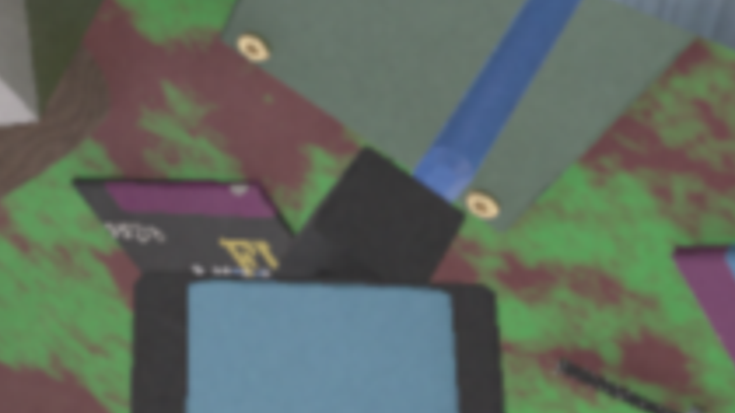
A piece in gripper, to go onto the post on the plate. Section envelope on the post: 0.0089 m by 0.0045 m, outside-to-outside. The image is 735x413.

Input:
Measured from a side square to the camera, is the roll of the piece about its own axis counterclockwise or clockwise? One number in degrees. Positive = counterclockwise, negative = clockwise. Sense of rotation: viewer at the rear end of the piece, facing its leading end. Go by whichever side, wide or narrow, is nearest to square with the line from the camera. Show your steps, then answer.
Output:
Across its leading end, its midline runs from (335, 180) to (435, 249)
Square to the camera, that would run from (334, 183) to (437, 247)
So it's rolled about 5° clockwise
Answer: -5
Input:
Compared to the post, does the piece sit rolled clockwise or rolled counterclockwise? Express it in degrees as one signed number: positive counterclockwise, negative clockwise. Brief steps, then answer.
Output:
Across its leading end, its midline runs from (335, 180) to (435, 249)
Matched to the post, that would run from (335, 181) to (435, 248)
So it's rolled about 2° clockwise
Answer: -2
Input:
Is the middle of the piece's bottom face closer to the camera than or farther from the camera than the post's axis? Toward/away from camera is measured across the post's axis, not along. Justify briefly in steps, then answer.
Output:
Leading end at (385, 215), post at (436, 184)
Gap along the axis ≈ 7.8 mm
Pushed straight on, it lands at (427, 150)
Its miss has a component of 23.5 px closer to the camera
Scale that way ≈ 6.3 px/mm
Offset = 23.5 / 6.3 = 3.7 mm
Answer: Closer
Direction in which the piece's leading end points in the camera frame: [0.49, -0.74, 0.47]
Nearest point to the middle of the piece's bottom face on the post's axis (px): (395, 248)
